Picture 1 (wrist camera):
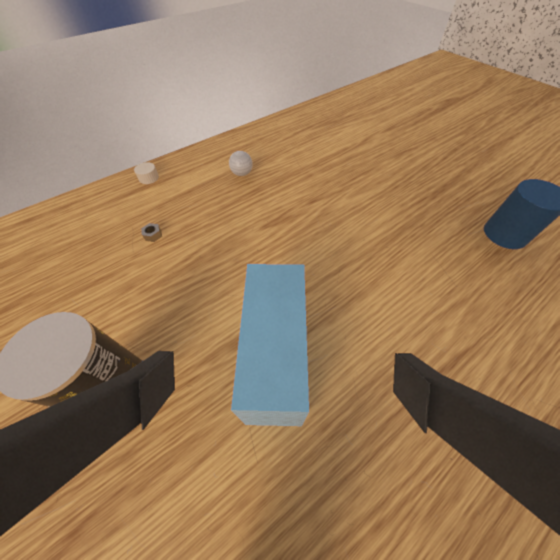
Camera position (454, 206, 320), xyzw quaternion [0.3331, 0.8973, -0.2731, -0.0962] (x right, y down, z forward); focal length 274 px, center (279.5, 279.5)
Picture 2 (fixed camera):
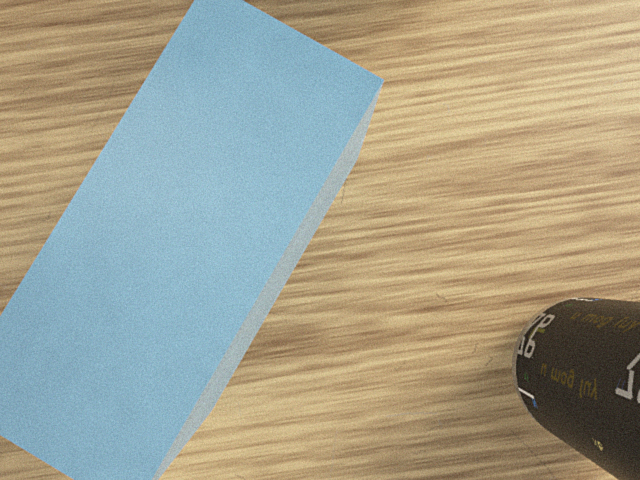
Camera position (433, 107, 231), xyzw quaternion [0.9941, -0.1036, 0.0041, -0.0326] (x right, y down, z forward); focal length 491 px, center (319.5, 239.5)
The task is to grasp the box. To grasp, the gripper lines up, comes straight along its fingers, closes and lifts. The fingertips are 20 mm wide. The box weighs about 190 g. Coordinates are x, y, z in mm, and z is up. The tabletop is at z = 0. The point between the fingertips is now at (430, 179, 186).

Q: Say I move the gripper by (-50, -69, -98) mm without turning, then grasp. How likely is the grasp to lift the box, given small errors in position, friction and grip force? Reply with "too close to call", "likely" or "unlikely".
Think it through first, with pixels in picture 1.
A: Open fingertips: (220, 308) and (331, 309)
Their height above the table: 88 mm
Way in: clear.
The fingers overlap it by 20 mm from their tips.
Width at the pads: 57 mm
Once gripped, the pads press on it head-on.
Weight: about 190 g
Center of mass: (274, 345)
The pads can hold that.
Answer: likely

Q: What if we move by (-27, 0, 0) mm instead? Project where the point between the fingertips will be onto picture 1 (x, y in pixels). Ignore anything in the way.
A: (323, 336)

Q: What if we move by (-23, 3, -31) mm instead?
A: (315, 363)
